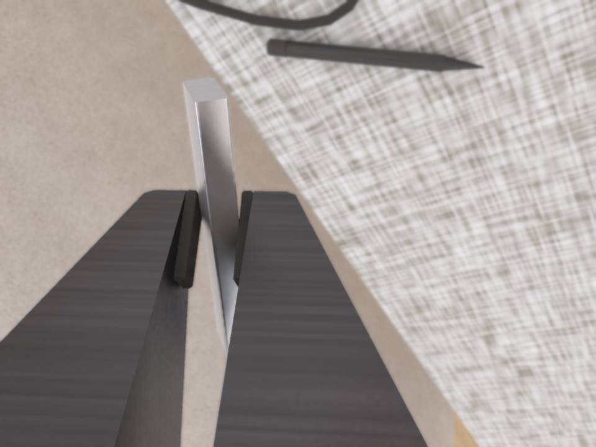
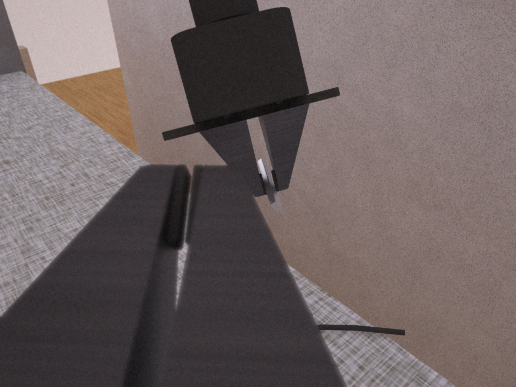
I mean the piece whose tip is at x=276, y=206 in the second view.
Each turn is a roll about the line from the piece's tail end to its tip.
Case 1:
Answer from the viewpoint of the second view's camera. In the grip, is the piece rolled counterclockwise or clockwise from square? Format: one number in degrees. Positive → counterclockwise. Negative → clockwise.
25
